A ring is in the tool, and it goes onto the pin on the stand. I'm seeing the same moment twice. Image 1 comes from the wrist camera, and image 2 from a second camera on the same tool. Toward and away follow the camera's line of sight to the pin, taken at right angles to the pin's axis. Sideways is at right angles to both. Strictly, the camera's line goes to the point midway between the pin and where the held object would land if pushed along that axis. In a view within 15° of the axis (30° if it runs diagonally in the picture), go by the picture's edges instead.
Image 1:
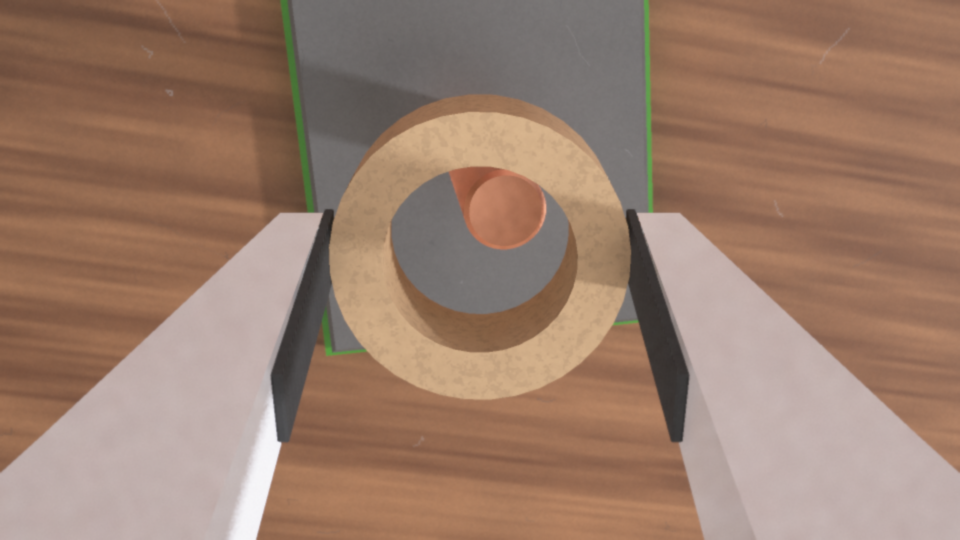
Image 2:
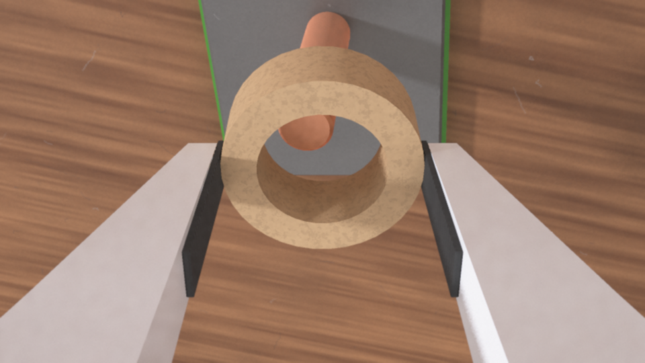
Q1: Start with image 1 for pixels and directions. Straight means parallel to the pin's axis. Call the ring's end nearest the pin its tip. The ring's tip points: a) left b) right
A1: b
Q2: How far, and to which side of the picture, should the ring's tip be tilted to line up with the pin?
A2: 5.4° to the left
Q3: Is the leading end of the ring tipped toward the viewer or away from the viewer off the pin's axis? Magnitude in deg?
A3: away, 2.5°
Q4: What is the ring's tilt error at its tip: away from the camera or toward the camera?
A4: The tip is off by 2.5° away from the camera.
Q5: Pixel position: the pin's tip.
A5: [505, 211]
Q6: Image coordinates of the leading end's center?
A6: [480, 230]
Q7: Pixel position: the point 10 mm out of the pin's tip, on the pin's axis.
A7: [515, 232]
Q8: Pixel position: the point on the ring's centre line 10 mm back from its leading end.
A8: [480, 253]
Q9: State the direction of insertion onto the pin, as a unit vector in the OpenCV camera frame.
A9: [-0.10, -0.31, 0.94]
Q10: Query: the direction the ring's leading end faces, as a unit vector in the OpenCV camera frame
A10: [0.00, -0.31, 0.95]
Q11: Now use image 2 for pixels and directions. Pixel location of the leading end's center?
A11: [322, 131]
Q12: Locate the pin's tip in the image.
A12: [305, 128]
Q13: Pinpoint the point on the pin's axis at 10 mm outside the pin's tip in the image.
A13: [298, 156]
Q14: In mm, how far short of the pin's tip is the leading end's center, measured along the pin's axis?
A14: 3 mm
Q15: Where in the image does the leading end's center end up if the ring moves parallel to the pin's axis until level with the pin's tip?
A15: [324, 122]
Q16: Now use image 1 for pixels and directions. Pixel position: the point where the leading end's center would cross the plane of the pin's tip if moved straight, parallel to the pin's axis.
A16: [477, 223]
